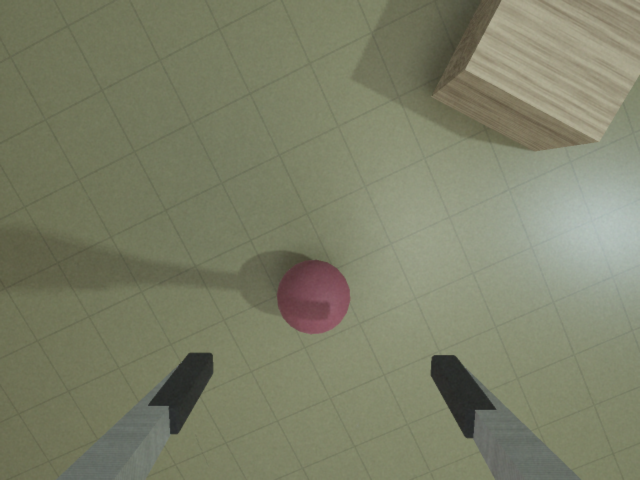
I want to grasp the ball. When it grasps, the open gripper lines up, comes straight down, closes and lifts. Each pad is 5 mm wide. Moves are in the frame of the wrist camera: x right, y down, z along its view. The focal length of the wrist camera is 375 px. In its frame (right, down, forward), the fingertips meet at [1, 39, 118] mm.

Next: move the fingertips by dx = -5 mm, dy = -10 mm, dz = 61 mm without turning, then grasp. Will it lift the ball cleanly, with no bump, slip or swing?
Yes.

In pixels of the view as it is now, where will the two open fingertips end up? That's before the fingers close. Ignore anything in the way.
[238, 299] and [381, 300]

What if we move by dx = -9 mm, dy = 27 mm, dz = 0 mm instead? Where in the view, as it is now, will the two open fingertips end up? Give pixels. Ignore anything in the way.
[184, 449] and [401, 452]

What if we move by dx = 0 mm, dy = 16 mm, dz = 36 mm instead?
[238, 373] and [404, 375]

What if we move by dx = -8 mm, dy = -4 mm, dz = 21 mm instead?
[209, 332] and [393, 334]

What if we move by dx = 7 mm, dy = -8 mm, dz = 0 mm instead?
[235, 338] and [452, 341]
